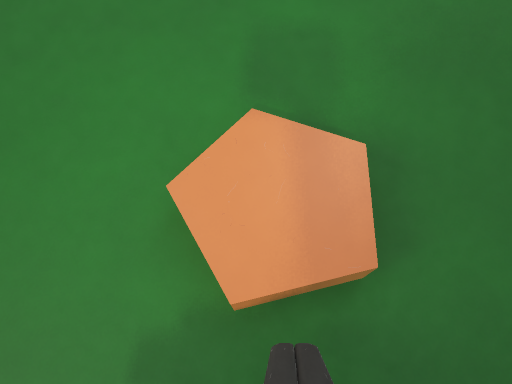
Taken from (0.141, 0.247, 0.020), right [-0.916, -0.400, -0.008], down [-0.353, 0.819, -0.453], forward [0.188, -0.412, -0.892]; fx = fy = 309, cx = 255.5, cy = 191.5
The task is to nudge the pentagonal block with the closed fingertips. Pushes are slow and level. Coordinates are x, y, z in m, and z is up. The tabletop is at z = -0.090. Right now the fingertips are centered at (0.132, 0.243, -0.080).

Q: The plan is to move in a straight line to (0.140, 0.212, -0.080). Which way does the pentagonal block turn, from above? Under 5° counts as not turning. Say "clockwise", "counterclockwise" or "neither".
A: counterclockwise
